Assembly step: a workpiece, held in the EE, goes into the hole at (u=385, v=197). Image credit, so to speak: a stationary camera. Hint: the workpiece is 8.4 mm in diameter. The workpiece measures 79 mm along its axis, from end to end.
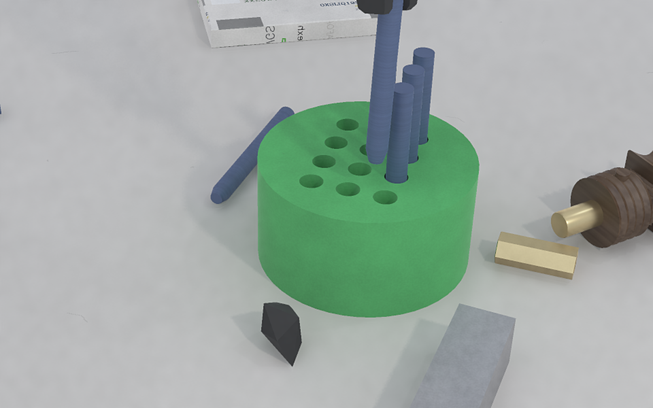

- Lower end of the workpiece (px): (375, 160)
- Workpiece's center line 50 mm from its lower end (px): (387, 40)
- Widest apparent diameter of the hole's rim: 25 px
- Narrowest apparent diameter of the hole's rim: 14 px
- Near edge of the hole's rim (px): (384, 204)
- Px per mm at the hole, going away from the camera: 1.5
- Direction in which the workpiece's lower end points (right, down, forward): [-0.06, 0.84, 0.54]
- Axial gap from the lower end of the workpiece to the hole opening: 14.6 mm
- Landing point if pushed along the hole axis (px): (373, 192)
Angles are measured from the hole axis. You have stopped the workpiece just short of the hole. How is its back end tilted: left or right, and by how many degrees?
Right, 2°
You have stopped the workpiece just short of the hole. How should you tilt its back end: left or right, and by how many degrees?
Left, 2°
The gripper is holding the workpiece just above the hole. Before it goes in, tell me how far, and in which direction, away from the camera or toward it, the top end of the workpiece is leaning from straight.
2 degrees, away from the camera
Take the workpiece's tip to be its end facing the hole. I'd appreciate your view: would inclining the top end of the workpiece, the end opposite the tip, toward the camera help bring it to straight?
Yes
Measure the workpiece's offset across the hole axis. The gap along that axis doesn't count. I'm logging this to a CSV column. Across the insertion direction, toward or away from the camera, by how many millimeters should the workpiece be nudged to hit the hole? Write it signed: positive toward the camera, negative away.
3.0
